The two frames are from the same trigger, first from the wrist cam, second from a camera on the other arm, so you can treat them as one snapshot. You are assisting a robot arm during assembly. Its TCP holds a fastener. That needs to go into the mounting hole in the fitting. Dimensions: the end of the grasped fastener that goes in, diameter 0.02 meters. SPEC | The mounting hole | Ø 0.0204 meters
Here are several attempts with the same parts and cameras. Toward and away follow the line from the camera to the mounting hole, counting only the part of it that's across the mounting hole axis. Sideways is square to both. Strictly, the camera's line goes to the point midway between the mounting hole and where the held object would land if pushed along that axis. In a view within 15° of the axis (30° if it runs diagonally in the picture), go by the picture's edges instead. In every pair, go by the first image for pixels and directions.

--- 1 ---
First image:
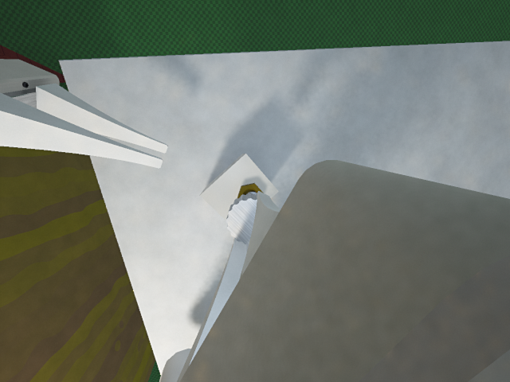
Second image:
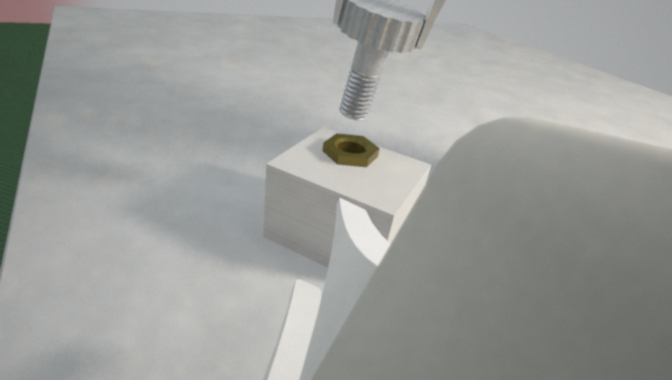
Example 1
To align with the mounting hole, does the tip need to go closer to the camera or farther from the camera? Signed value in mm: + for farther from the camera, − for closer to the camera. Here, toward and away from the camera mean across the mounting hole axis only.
3.7

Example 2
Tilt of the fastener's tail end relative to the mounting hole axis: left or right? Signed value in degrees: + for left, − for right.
9
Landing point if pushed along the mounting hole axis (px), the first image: (249, 194)
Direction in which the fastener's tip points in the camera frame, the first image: [-0.01, -0.28, 0.96]

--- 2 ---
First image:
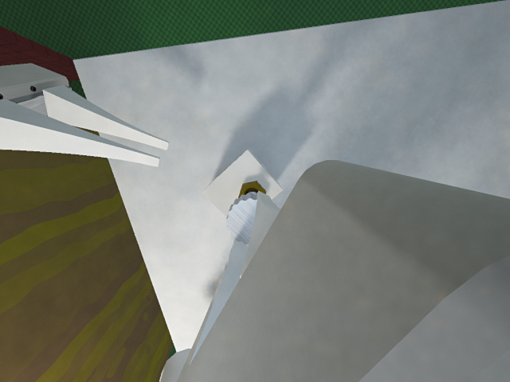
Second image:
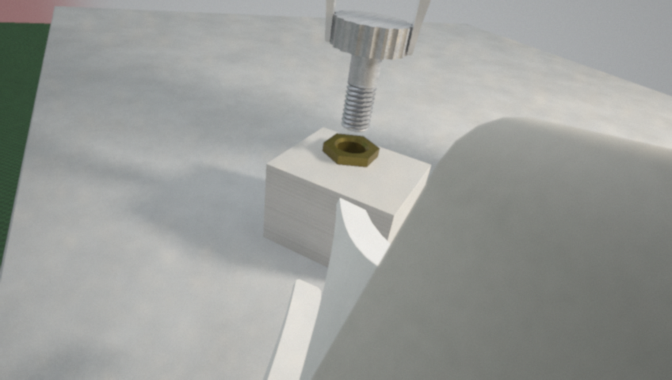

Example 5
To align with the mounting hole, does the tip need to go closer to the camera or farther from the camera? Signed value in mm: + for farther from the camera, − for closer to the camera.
0.1

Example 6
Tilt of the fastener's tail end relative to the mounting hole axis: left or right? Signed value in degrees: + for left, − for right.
0

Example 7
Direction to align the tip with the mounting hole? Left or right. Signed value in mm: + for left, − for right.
0.1
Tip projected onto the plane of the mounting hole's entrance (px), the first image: (252, 195)
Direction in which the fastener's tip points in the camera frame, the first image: [-0.01, -0.28, 0.96]

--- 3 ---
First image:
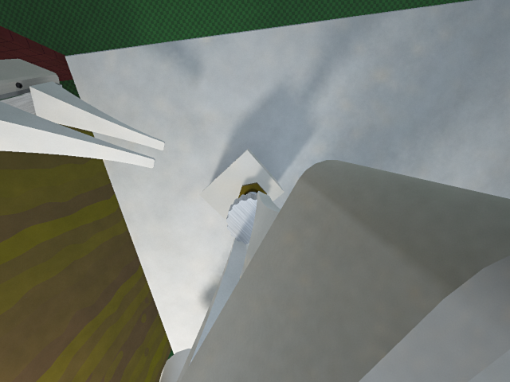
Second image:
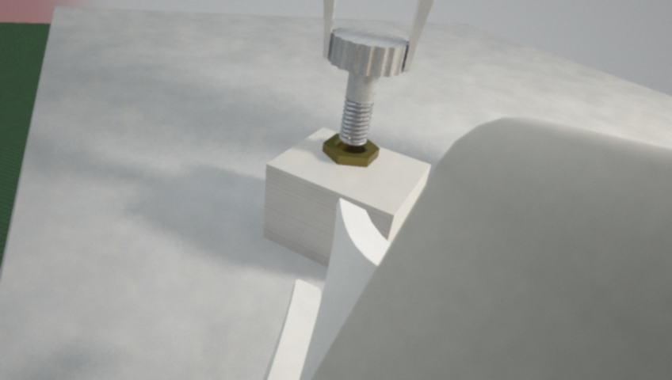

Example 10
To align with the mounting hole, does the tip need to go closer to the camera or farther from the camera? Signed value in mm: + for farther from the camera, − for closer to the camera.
0.0

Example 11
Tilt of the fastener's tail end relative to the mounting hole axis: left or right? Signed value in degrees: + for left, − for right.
0

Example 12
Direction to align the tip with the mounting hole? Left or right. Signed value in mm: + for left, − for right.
0.0
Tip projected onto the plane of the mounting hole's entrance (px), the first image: (252, 197)
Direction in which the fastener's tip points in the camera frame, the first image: [-0.01, -0.28, 0.96]

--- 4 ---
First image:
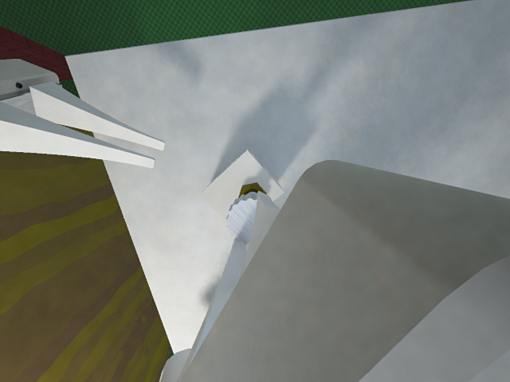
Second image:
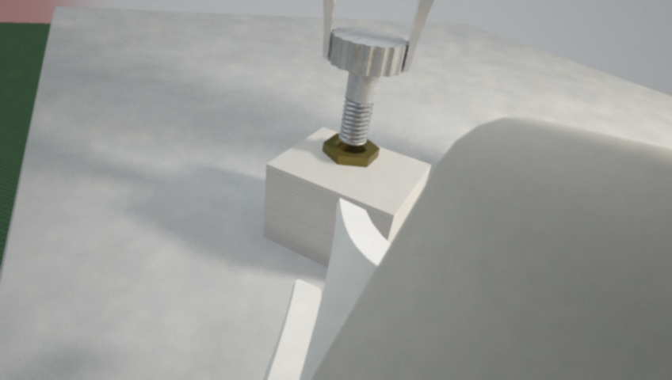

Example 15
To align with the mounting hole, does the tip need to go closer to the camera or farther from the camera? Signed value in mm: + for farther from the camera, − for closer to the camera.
0.1

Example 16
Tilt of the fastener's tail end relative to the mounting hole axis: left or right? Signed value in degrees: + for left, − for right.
0

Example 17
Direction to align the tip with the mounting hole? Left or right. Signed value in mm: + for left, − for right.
0.0
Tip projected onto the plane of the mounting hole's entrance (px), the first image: (252, 197)
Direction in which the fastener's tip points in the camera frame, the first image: [-0.01, -0.28, 0.96]

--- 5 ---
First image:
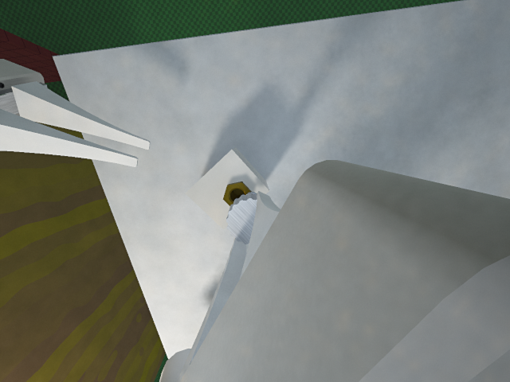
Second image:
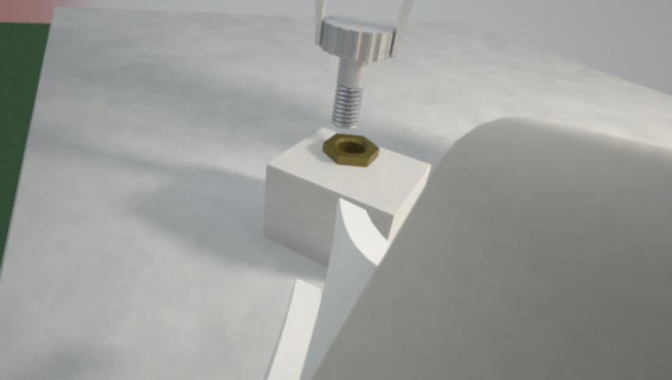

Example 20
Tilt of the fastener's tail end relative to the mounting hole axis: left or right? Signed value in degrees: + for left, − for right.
0

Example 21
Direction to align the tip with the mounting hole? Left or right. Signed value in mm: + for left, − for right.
19.9
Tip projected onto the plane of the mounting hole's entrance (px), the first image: (252, 196)
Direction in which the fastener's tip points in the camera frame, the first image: [-0.01, -0.28, 0.96]
